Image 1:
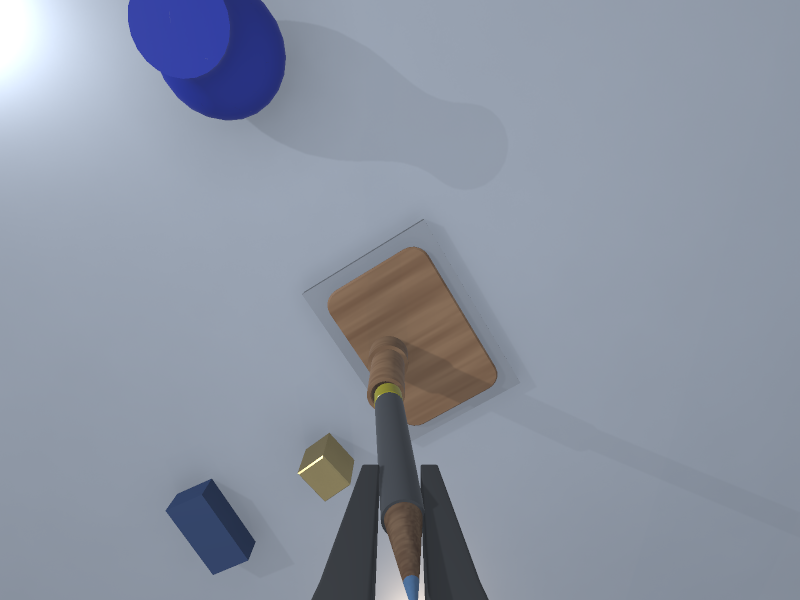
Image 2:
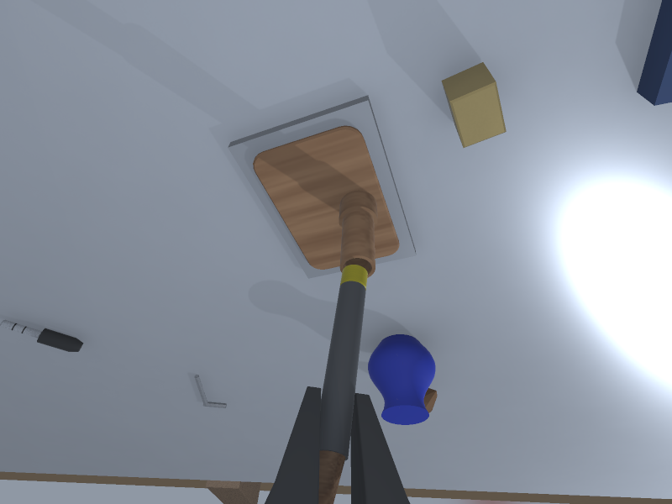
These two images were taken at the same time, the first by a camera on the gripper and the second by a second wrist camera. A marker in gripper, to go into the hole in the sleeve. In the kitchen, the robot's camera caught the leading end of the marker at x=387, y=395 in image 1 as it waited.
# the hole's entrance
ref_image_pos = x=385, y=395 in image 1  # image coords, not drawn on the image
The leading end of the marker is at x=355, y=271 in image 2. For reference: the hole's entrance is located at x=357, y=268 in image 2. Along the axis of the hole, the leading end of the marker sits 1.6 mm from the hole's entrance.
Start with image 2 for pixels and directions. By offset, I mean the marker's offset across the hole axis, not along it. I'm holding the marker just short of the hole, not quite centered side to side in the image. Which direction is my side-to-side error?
Leftward.
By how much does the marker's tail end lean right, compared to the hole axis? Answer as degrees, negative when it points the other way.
-5.1
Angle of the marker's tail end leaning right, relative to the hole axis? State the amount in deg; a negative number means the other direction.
-5.1
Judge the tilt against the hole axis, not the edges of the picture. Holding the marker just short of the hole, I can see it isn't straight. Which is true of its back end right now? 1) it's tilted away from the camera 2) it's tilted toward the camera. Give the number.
1
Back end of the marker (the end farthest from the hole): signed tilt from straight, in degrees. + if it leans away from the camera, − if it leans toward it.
2.2°
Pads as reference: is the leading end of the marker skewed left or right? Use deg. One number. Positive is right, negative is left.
4.4
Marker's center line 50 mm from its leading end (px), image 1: x=395, y=457
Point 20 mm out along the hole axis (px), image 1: x=384, y=418
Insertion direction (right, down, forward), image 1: [0.00, -0.26, 0.96]
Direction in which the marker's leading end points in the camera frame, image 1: [-0.08, -0.21, 0.98]
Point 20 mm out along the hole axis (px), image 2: x=357, y=301
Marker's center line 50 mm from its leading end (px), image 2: x=341, y=371
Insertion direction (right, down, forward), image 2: [0.05, -0.70, 0.71]
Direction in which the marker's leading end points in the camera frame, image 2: [0.14, -0.72, 0.68]
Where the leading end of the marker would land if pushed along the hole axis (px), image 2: x=355, y=269
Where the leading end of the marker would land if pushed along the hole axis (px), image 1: x=388, y=393
